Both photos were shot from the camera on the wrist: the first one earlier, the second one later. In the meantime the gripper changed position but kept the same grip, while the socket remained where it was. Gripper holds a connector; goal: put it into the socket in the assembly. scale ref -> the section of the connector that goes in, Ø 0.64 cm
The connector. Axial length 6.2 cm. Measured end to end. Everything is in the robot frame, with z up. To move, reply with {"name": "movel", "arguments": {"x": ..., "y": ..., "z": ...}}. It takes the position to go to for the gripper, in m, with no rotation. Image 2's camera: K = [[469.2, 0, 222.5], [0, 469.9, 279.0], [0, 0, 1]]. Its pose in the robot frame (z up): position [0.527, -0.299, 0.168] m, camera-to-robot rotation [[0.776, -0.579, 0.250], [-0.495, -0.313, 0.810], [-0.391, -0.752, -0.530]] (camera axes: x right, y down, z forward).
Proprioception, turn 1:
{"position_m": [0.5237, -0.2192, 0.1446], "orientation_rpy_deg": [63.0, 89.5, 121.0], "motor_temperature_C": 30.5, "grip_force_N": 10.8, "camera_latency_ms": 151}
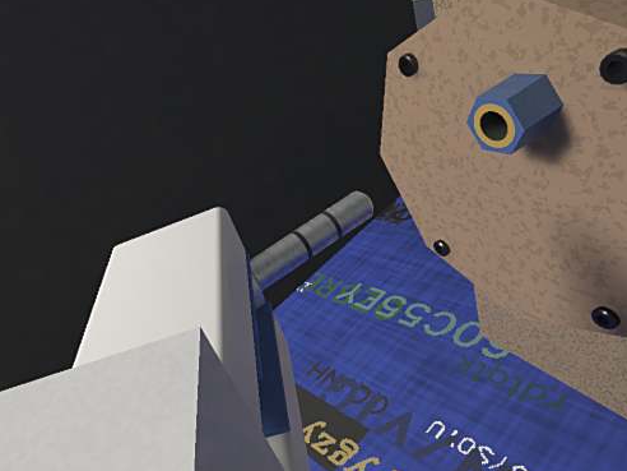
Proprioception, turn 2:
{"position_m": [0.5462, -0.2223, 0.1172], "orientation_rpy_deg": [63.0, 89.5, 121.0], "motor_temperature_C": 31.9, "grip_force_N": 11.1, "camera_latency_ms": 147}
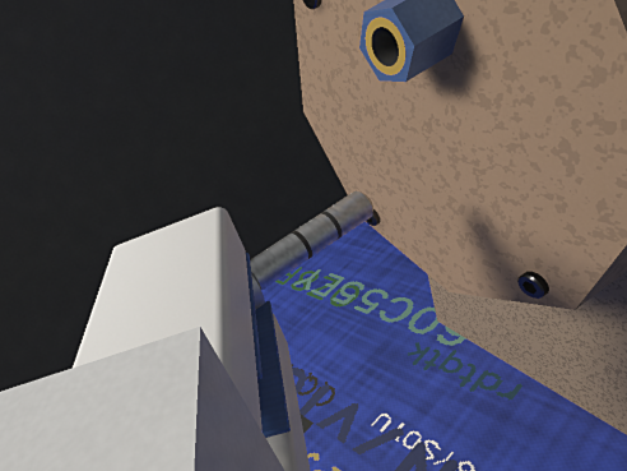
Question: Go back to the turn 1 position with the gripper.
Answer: {"name": "movel", "arguments": {"x": 0.5237, "y": -0.2192, "z": 0.1446}}
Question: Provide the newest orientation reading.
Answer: [63.0, 89.5, 121.0]
